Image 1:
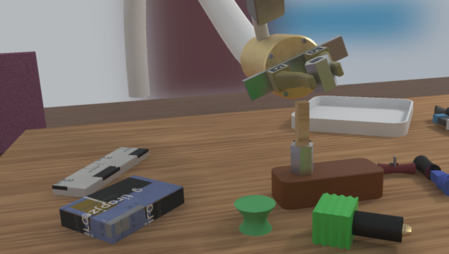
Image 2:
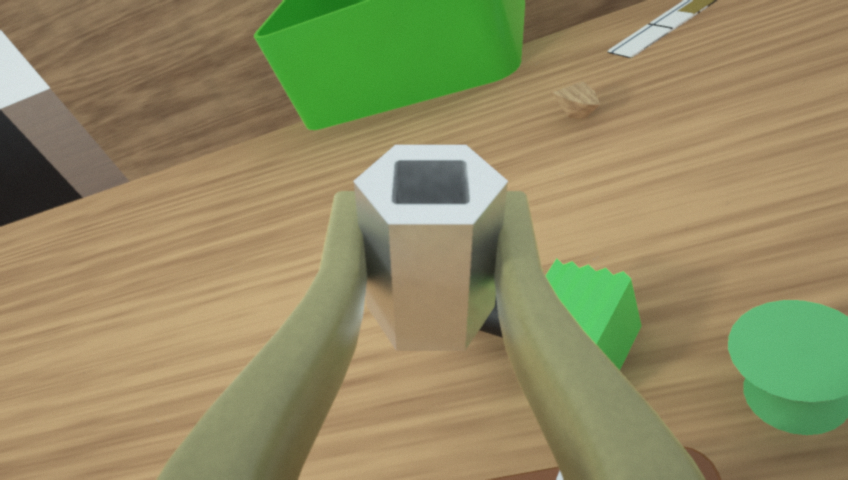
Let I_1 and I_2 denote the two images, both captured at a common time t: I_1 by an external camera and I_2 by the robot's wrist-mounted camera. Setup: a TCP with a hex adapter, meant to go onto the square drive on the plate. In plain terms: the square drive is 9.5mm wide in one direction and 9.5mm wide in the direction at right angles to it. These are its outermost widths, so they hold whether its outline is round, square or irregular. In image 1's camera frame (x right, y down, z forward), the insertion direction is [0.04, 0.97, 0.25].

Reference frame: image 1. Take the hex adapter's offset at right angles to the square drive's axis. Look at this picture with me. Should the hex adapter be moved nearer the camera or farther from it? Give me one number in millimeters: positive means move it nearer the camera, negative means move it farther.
-2.1 mm

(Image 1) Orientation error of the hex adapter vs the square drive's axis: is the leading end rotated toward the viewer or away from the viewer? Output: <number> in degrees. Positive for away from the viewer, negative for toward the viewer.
+7

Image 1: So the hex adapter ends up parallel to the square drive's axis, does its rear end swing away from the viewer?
Yes

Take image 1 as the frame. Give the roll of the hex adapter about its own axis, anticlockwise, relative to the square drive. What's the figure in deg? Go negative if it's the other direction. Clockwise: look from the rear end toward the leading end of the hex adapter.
0

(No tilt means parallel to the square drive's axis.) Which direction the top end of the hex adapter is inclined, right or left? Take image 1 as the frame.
It is inclined to the left.
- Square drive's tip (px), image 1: (302, 101)
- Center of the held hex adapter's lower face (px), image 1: (326, 88)
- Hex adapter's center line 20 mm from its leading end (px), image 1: (318, 65)
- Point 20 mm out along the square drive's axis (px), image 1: (302, 77)
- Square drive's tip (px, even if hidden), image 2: (561, 373)
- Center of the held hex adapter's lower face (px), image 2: (430, 307)
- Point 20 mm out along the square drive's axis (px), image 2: (528, 284)
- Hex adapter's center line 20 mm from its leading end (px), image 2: (430, 208)
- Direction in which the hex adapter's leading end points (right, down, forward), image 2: [0.00, 0.75, 0.66]
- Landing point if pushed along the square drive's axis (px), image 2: (454, 350)
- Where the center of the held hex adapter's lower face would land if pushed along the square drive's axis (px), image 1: (326, 102)

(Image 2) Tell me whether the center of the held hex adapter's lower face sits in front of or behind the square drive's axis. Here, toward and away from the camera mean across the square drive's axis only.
Behind
